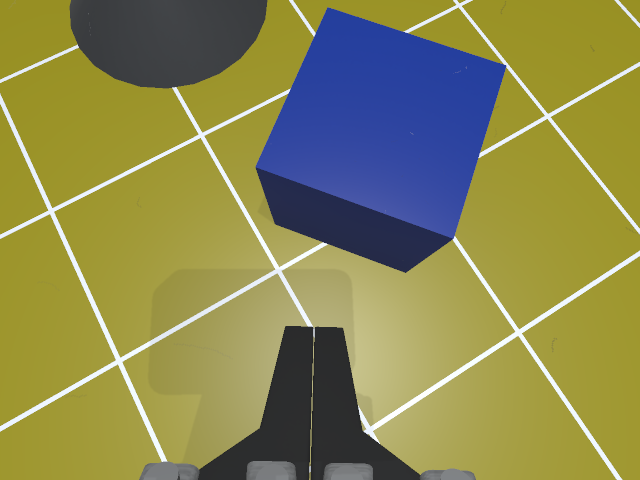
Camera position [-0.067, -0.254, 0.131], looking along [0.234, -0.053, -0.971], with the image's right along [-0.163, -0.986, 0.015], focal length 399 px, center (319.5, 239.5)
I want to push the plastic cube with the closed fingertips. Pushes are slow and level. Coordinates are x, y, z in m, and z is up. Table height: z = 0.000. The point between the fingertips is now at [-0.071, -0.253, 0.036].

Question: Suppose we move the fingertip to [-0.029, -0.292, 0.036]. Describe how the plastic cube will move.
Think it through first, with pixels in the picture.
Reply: The push goes from [313, 353] to [433, 163].
In the picture, it goes mostly up.
The center of mass is at [371, 157]. Projected to the push's height, it's at [378, 138].
The push's line passes right of the center of mass.
Pushing up, right of the center of mass, turns it counterclockwise.
Answer: It slides, and turns counterclockwise by about 35° (seen from above).

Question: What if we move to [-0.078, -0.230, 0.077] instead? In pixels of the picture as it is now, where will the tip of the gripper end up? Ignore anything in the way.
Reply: [129, 463]
